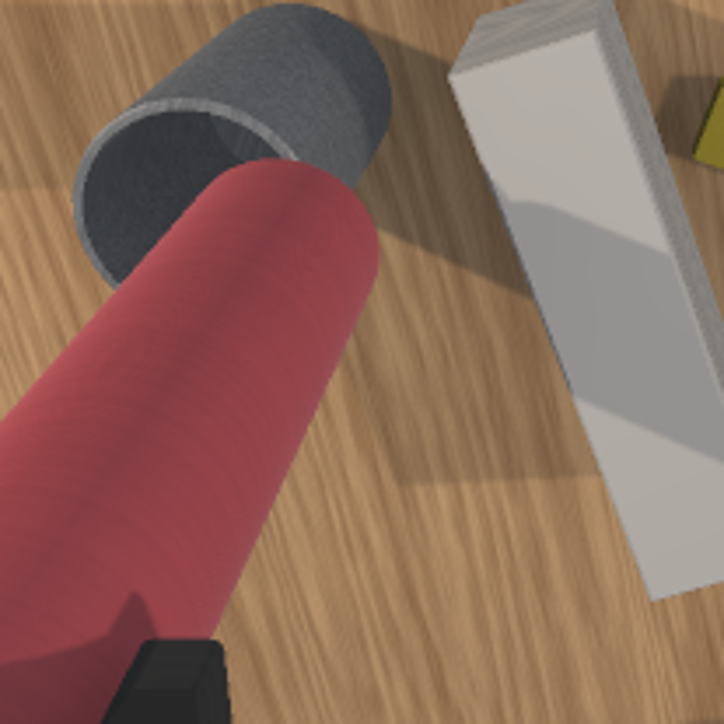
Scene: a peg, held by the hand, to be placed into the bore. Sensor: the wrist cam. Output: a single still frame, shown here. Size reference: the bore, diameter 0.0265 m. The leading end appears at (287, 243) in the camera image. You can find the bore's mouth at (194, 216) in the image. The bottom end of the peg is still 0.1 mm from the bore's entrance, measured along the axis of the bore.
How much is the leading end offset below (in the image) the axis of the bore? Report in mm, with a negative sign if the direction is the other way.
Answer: 3

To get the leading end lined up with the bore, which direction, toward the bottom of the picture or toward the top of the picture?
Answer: Up

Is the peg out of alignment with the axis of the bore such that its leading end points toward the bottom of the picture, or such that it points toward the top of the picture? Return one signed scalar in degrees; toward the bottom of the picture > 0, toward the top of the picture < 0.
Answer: 0
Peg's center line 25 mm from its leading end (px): (224, 339)
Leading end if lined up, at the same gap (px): (193, 216)
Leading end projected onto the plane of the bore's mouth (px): (287, 242)
